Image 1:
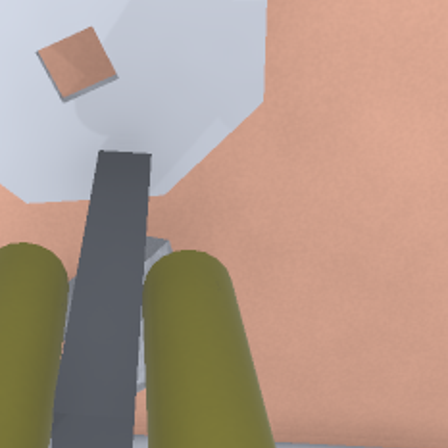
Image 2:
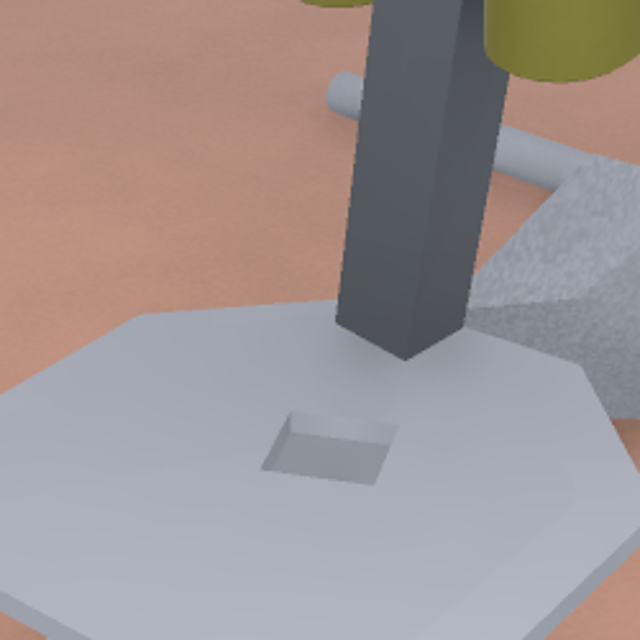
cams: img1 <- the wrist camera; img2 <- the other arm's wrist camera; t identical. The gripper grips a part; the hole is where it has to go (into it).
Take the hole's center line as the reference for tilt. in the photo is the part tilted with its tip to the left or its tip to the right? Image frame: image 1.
right

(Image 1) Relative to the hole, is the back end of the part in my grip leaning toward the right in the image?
No

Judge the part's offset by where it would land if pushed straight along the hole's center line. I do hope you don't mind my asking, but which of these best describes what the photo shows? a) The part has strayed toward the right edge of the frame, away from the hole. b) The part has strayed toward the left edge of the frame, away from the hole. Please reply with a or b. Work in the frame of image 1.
a

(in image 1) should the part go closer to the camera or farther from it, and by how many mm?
closer to the camera, 16.3 mm

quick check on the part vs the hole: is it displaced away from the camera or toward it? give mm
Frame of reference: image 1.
away from the camera, 16.3 mm

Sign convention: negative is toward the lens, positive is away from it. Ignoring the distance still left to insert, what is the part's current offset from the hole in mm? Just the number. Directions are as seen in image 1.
16.3

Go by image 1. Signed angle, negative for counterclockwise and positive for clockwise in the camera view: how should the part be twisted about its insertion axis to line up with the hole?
-27°

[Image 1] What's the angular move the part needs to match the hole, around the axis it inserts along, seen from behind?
27 degrees counterclockwise

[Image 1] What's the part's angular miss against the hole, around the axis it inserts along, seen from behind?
27 degrees clockwise
